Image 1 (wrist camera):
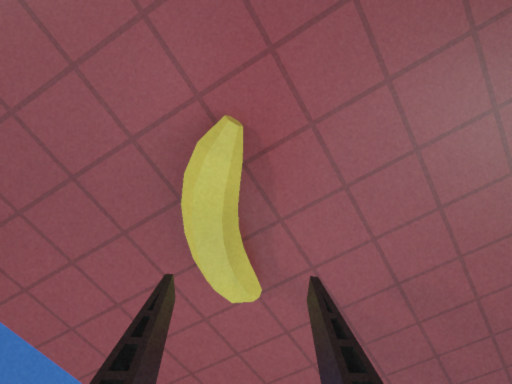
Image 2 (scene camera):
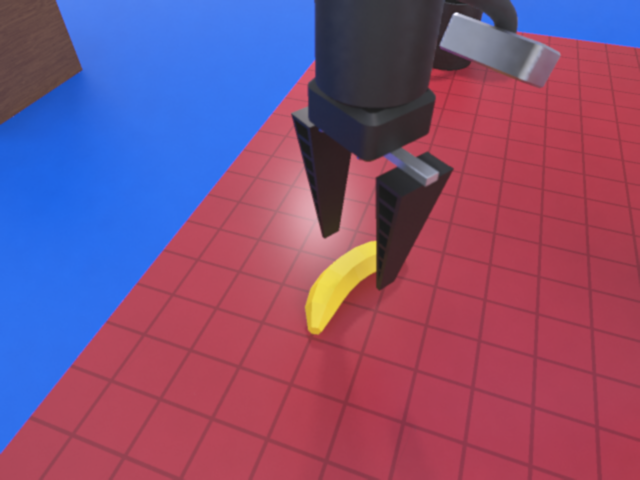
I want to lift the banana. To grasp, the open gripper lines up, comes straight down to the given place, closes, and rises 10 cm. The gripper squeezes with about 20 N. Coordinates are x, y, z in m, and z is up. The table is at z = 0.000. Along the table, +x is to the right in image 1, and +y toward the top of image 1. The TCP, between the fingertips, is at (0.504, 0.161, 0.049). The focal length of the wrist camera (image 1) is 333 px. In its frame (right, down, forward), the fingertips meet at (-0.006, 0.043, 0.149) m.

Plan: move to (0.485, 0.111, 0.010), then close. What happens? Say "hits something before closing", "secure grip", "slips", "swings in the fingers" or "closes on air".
slips

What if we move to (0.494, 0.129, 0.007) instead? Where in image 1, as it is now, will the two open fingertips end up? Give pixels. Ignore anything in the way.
(177, 279) and (277, 281)

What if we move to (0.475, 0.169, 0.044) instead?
(110, 265) and (244, 267)
